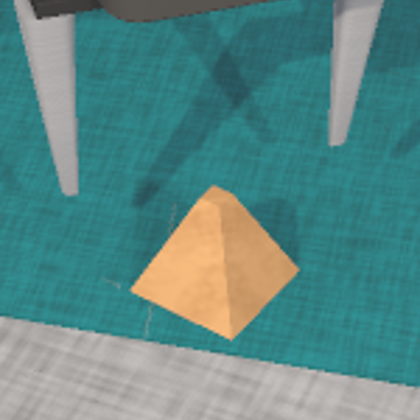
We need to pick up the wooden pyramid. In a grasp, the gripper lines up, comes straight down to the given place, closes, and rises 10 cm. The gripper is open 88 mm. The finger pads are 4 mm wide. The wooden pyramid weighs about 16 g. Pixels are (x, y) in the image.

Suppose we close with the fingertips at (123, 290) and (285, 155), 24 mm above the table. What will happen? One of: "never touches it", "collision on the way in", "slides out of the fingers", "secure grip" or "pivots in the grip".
secure grip
